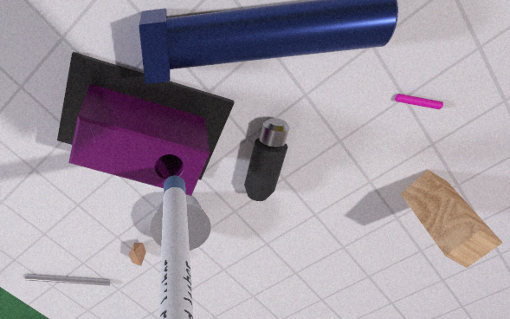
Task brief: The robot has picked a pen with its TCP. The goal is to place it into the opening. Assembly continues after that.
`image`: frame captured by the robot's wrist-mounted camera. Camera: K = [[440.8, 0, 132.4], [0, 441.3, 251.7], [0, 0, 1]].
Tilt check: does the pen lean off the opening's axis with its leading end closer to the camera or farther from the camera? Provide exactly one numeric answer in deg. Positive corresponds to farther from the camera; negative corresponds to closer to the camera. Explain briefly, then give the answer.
If it were straight, the pen would be seen about 32° from end-on
It's seen about 24° from end-on
Its rear end leans 32 - 24 = 8° closer to the camera, so its leading end points farther from the camera
Final answer: 8
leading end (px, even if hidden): [174, 184]
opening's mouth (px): [169, 167]
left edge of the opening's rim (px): [155, 167]
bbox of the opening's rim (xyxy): [155, 154, 183, 179]
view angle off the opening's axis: 29°
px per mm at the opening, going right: 1.9
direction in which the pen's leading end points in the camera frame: [0.07, -0.54, 0.84]
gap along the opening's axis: 15.0 mm
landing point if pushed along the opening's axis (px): [174, 169]
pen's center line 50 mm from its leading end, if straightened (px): [175, 248]
